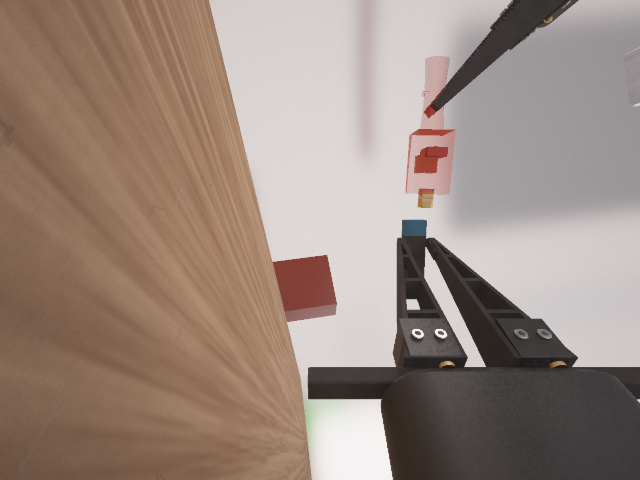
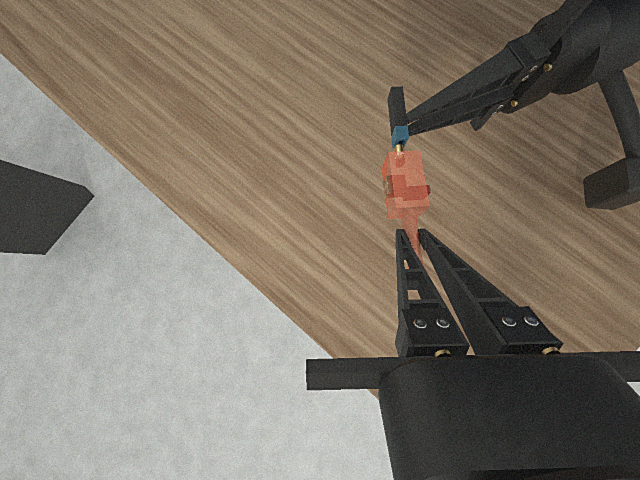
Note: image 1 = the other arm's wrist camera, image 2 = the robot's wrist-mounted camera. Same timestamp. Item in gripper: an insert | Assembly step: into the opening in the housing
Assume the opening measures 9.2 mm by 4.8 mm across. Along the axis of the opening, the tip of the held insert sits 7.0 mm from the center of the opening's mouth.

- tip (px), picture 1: (425, 207)
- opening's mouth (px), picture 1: (414, 219)
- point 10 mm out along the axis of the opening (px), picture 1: (415, 202)
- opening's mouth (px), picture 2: (400, 143)
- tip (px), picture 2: (398, 147)
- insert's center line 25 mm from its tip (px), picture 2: (403, 184)
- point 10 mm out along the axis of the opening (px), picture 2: (402, 157)
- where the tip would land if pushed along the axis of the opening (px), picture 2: (397, 138)
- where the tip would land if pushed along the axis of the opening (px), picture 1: (424, 219)

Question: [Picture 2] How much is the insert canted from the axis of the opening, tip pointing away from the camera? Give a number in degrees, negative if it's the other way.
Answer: 1

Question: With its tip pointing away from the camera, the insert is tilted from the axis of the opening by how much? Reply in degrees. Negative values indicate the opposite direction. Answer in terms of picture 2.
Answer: 1

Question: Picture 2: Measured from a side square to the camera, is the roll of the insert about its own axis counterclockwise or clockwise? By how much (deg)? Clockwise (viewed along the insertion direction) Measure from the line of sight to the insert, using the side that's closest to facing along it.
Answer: Can't tell exactly from this view: somewhere between 31° clockwise and 1° counterclockwise. A closer look or another angle would help.

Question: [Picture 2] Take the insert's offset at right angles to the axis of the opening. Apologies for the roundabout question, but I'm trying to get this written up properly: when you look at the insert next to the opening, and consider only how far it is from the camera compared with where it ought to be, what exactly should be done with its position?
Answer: Move it farther from the camera

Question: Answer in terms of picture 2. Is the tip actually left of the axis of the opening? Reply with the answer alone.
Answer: yes

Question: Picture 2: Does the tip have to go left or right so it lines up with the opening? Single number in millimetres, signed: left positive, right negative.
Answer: -2

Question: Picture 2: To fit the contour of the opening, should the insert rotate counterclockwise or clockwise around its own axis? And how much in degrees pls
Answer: 1° counterclockwise

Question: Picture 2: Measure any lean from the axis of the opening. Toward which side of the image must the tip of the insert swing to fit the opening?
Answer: Right

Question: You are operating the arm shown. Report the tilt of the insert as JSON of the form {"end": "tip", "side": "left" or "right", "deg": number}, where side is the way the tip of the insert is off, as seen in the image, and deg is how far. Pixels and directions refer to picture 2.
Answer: {"end": "tip", "side": "left", "deg": 2}
